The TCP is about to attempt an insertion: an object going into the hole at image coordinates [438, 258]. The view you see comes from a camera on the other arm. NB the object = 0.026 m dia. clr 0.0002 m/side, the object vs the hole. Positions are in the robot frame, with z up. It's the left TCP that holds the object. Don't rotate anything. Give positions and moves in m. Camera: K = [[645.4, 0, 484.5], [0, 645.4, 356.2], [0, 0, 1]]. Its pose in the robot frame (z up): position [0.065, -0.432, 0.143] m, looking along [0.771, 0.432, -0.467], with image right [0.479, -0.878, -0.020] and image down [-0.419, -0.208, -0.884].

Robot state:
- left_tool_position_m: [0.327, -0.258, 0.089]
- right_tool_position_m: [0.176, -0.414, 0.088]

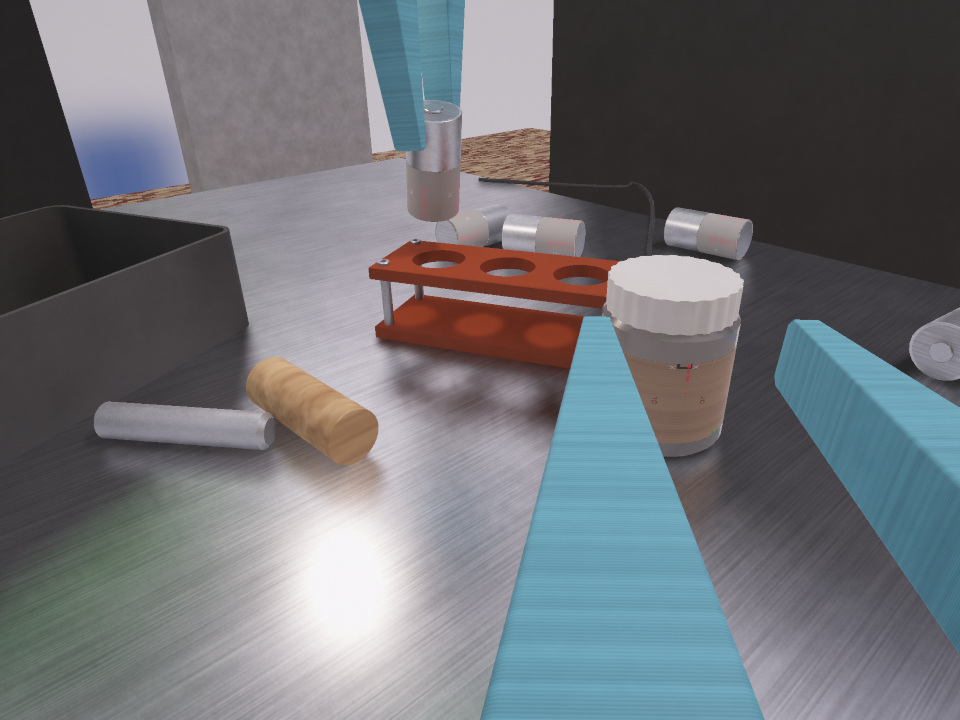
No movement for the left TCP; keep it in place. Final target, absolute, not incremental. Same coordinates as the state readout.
[0.327, -0.258, 0.089]
